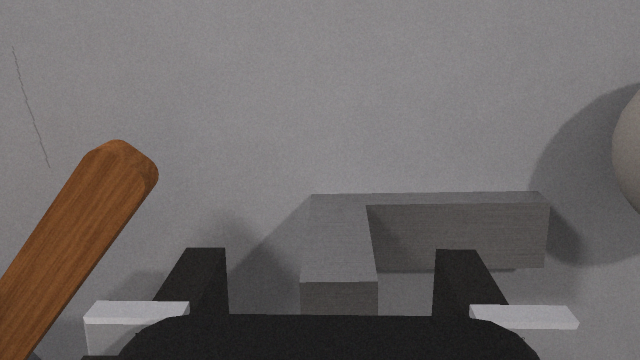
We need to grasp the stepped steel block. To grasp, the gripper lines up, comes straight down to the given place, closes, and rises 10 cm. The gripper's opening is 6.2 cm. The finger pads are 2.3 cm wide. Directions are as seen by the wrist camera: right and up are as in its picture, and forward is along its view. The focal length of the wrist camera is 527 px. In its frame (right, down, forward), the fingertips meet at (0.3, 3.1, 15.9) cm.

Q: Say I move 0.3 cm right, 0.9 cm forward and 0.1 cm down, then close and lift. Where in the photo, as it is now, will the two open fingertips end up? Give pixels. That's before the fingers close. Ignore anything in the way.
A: (240, 278) and (435, 280)

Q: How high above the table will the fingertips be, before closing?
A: 4.7 cm

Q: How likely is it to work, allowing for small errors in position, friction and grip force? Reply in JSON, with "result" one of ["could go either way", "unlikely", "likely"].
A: {"result": "likely"}
